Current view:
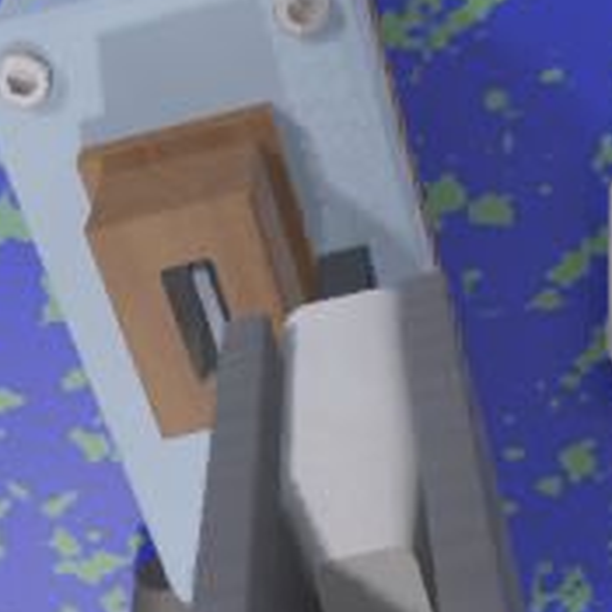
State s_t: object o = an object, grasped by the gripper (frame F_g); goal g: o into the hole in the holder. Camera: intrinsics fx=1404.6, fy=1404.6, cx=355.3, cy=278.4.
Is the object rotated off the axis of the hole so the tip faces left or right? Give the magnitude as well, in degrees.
0 degrees
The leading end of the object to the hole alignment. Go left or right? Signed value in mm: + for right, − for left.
-13.8
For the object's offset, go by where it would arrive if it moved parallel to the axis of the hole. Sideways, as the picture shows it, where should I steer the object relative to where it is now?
Further left
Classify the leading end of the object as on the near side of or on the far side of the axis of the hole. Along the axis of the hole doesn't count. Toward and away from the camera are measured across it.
near side
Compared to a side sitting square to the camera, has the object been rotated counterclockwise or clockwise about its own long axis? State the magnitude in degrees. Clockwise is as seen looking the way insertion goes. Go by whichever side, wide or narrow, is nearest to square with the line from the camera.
11 degrees counterclockwise
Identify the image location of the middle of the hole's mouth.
[204, 322]
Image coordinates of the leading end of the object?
[358, 307]
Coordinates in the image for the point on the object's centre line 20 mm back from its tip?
[366, 431]
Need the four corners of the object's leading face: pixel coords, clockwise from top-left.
[316, 254], [367, 242], [399, 358], [350, 370]
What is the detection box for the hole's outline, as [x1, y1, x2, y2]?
[157, 257, 249, 385]
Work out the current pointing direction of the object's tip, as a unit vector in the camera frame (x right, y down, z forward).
[-0.03, -0.45, 0.89]
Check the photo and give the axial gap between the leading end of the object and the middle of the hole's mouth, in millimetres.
4.6
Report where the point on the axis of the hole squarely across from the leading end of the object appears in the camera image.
[201, 347]
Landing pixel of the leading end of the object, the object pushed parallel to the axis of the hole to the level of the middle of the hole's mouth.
[357, 284]
